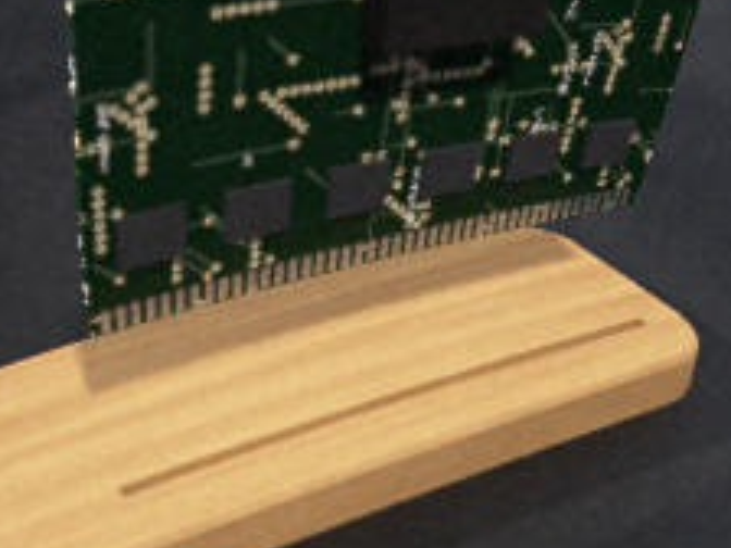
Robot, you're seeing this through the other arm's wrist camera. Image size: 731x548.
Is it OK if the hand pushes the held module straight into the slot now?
Not yet. Tilt the held module's back end 6° left and 8° away from the camera, pivoting on its bottom. Move the held module 3.4 mm right and 7.5 mm towards the camera. Then push it straight in.
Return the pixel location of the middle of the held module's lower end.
(394, 253)
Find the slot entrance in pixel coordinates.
(413, 391)
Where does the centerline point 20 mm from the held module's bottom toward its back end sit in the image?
(414, 131)
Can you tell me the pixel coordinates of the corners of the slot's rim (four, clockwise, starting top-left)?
(127, 483), (633, 319), (642, 326), (134, 493)
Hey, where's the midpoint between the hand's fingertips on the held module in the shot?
(439, 30)
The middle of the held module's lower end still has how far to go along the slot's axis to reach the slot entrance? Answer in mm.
18.5 mm
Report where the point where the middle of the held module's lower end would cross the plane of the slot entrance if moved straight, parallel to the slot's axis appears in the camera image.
(391, 362)
